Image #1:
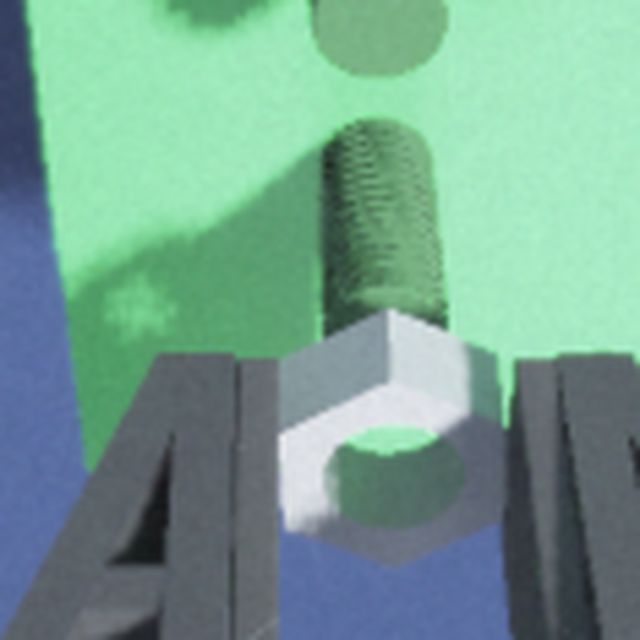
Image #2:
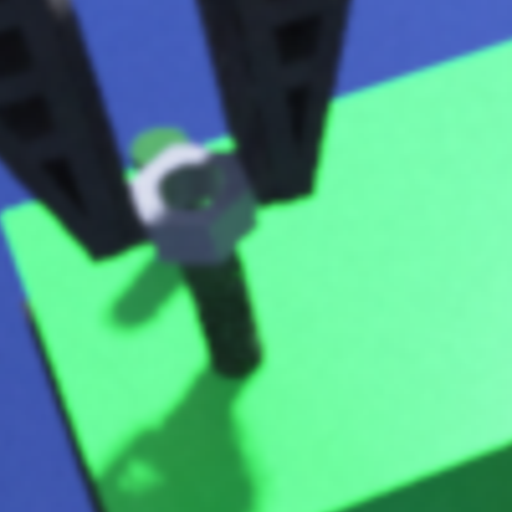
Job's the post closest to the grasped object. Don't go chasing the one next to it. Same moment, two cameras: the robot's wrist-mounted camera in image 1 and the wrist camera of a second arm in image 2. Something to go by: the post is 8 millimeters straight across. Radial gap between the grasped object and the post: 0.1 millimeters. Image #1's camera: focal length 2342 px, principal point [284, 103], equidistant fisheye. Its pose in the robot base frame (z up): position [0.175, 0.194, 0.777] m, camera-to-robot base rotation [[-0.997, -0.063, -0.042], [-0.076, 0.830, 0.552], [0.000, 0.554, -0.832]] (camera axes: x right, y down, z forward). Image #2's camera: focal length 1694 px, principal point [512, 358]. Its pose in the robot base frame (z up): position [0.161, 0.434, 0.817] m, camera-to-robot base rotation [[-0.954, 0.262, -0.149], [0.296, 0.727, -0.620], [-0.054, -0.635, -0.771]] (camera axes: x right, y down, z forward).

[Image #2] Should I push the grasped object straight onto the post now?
Yes. It's lined up and straight, so guide it straight on.
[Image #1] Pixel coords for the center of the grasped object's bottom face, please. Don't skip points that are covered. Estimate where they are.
[389, 401]
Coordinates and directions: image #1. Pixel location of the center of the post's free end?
[385, 336]
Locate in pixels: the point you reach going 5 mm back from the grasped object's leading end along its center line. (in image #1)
[392, 457]
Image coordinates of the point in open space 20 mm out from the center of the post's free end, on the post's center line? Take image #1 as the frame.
[398, 565]
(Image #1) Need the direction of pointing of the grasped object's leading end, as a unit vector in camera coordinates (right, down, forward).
[0.00, -0.56, 0.83]
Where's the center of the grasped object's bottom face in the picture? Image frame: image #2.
[201, 225]
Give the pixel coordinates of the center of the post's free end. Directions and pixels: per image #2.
[210, 260]
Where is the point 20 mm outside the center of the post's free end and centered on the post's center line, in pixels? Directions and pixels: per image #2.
[177, 141]
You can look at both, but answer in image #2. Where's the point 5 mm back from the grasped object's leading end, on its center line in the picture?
[192, 196]
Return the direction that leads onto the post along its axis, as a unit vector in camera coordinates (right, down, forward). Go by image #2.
[0.05, 0.63, 0.77]
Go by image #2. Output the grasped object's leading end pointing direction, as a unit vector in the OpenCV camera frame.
[0.05, 0.63, 0.77]
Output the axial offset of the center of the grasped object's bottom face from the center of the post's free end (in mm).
6
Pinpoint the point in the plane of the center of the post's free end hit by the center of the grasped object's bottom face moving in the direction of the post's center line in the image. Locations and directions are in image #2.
[210, 260]
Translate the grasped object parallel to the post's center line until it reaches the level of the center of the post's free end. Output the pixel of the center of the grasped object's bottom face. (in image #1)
[385, 336]
